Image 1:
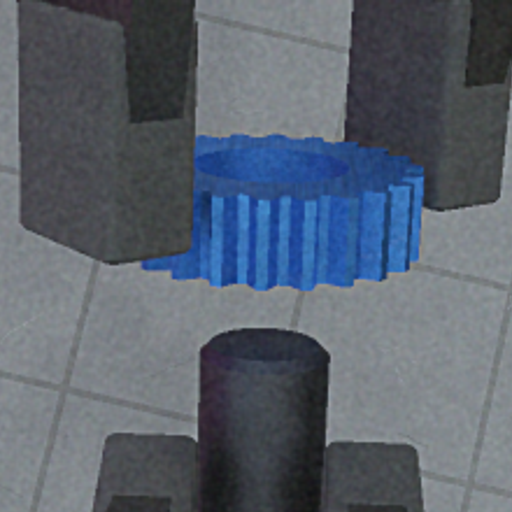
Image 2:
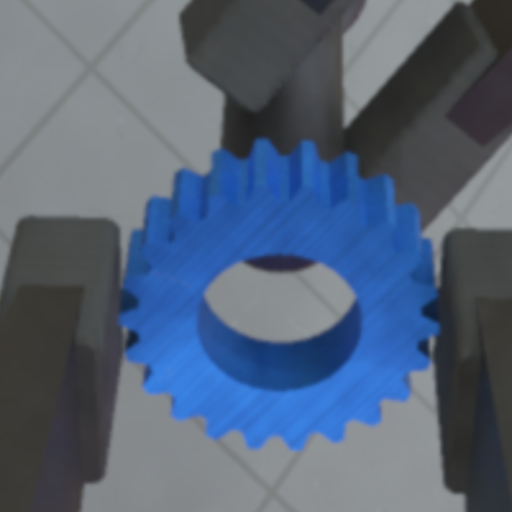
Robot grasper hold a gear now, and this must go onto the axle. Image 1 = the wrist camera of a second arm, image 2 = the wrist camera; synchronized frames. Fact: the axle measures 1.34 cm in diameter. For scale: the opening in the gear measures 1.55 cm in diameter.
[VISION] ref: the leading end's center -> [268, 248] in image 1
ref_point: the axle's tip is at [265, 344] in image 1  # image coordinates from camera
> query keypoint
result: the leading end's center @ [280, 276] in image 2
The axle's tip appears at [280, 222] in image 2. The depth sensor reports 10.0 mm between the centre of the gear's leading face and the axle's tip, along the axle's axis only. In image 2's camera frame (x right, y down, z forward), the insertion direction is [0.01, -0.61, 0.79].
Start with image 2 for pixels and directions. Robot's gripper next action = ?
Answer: It's lined up and straight, so slide it straight on.
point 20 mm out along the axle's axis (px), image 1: [272, 147]
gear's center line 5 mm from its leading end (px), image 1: [270, 198]
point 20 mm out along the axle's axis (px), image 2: [276, 336]
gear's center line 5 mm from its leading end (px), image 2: [279, 304]
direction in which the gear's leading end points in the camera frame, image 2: [0.00, -0.61, 0.79]
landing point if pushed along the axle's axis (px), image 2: [281, 221]
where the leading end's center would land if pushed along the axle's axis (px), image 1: [264, 344]
